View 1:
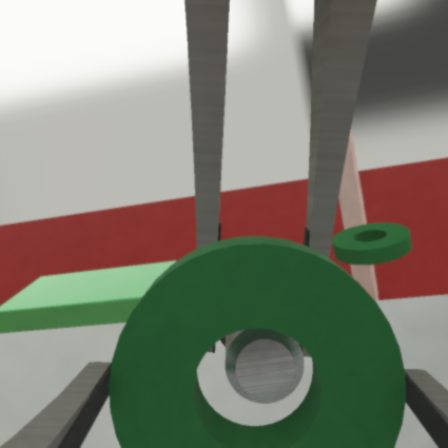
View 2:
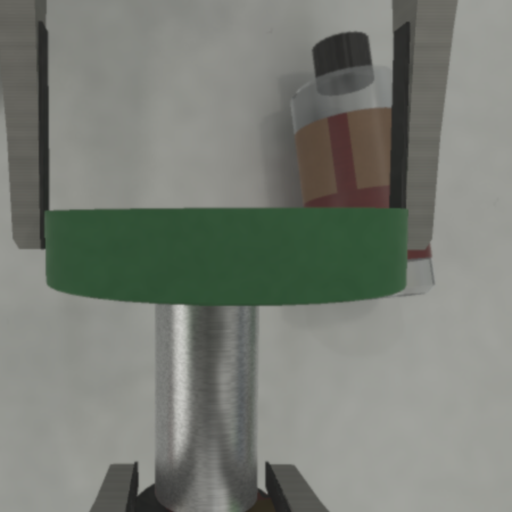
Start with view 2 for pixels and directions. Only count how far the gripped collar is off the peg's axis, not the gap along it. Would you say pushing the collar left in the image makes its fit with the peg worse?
No
